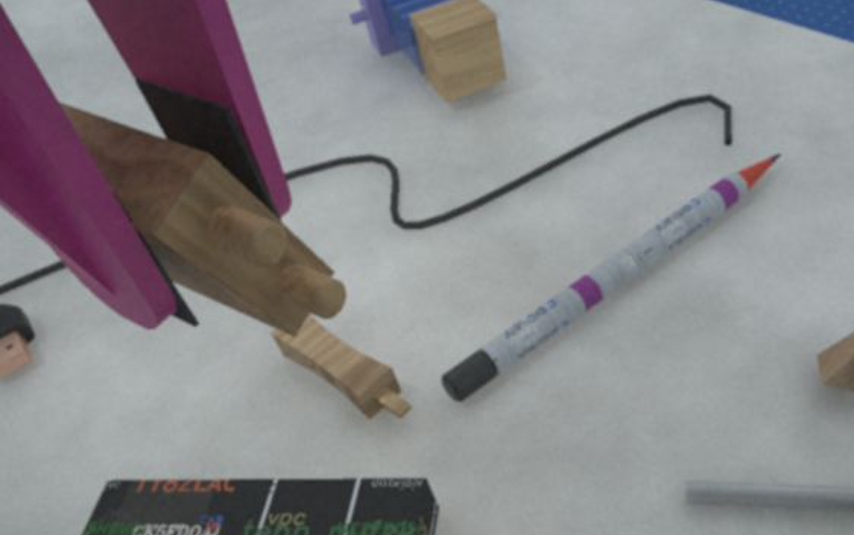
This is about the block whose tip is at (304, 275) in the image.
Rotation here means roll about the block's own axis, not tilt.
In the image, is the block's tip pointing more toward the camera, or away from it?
Toward

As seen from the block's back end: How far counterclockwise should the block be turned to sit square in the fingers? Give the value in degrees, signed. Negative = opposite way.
19

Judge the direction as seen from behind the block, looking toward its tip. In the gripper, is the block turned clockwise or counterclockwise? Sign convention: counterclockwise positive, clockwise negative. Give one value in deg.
-19

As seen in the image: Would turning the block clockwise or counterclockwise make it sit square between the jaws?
Clockwise

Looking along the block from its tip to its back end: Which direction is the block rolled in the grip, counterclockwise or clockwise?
Counterclockwise
